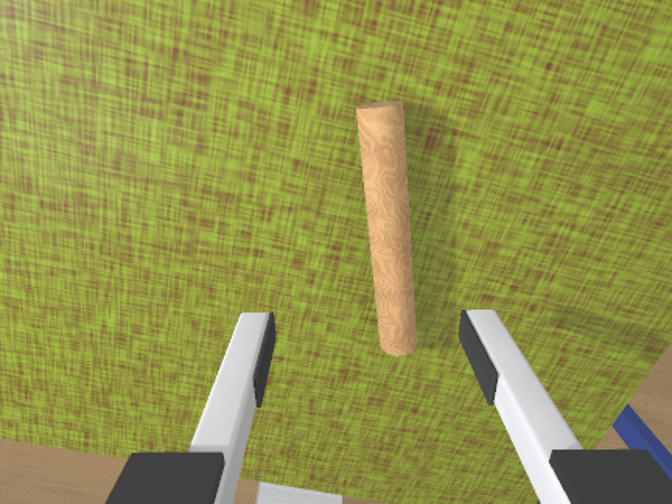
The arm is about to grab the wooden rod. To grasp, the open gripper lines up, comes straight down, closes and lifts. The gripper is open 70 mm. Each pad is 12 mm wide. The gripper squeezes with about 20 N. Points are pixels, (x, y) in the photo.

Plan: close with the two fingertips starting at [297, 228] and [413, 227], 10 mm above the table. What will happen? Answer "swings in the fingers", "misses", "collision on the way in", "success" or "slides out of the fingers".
success
